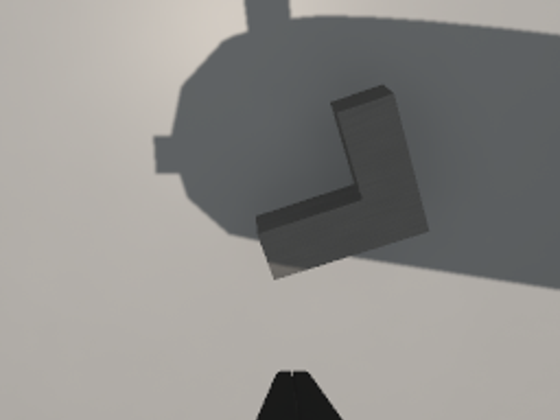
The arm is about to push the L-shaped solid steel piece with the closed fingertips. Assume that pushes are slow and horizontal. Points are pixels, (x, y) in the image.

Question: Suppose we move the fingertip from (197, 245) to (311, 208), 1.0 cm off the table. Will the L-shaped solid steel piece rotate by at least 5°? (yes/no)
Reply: no

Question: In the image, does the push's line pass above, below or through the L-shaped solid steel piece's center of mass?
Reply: Through it

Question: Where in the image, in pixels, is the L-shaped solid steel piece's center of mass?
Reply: (351, 195)

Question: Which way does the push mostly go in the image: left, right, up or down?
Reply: right
